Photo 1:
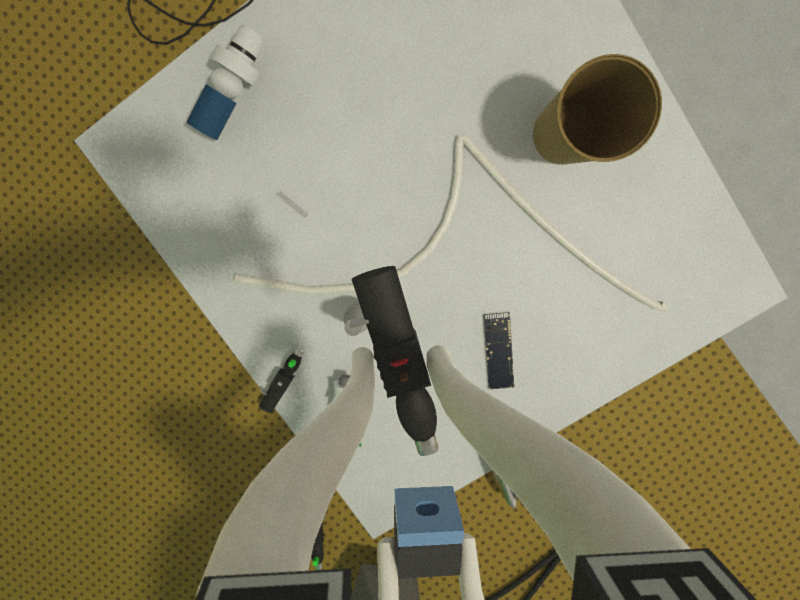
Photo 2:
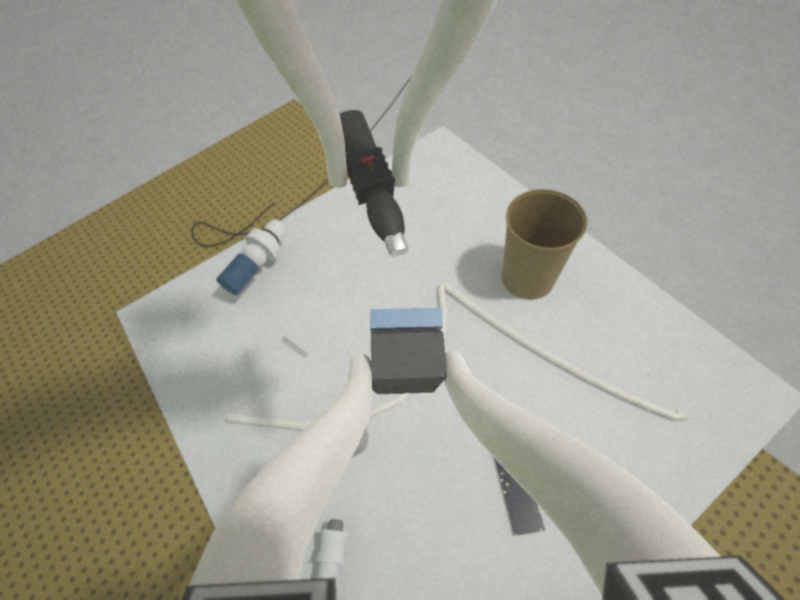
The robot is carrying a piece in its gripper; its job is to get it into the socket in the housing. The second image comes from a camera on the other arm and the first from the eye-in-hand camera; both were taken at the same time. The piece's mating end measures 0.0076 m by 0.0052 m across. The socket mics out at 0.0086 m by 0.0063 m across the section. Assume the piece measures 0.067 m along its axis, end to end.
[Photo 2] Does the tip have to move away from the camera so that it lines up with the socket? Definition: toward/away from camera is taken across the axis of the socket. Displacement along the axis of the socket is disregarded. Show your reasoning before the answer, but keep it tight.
Photo 2: tip at (399, 252), socket at (403, 318)
Photo 1: tip at (428, 450), socket at (427, 508)
Let g be the gap along the axis, d the offset away from photo 2's camera, and s the offset to the right in photo 2
s ≈ -0.4 mm
In photo 2 it looks 23.6 mm out along the axis: 0.96 g - 0.3 d = 23.6
In photo 1 it looks 18.3 mm out along the axis: 0.68 g + 0.73 d + 0.07 s = 18.3
Solving: g = 25.1 mm, d = 1.7 mm
Answer: No
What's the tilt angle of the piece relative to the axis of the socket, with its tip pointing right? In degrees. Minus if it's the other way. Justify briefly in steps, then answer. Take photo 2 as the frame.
Tip at (399, 252)
50 mm back along its center line: (359, 148)
If it were straight, that would be at (393, 138)
The difference has a component of 35.3 px left
At about 2.5 px/mm, that's 35.3 / 2.5 = 14.1 mm
Its rear end leans asin(14.1 / 50) = 16° that way, so its tip points right
Answer: 16
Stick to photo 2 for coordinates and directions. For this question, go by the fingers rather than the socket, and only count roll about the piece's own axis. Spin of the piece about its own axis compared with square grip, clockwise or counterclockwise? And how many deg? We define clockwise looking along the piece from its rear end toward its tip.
Clockwise, 1°
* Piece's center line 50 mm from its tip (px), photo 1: (388, 322)
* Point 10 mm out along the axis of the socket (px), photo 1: (428, 487)
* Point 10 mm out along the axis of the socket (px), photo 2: (402, 290)
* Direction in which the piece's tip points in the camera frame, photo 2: [0.32, 0.87, -0.38]
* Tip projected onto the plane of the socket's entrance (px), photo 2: (402, 319)
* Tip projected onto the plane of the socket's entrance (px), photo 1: (425, 505)
